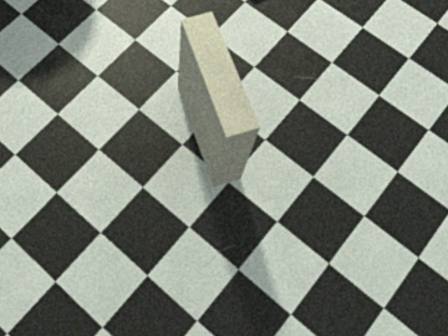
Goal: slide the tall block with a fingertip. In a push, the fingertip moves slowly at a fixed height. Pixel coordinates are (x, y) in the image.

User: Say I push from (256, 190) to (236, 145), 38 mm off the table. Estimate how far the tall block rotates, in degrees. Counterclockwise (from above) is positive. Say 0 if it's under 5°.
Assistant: 0

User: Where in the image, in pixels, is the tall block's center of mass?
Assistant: (212, 104)

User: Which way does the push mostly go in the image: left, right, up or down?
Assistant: up
